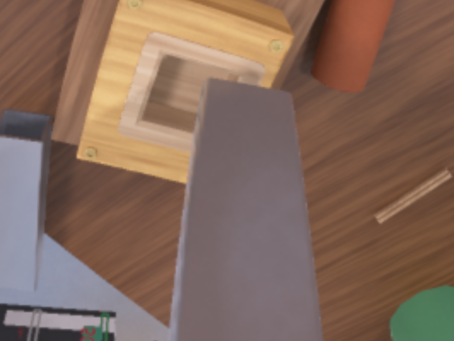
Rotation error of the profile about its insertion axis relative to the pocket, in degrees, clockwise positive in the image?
-10
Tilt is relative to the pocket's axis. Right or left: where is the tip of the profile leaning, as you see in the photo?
right
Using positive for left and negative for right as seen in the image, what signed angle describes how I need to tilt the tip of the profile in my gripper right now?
6°
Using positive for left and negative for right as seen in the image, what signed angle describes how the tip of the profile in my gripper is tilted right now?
-6°
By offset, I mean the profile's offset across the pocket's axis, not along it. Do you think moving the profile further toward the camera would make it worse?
Yes
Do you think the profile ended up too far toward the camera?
Yes
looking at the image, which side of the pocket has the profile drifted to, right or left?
right
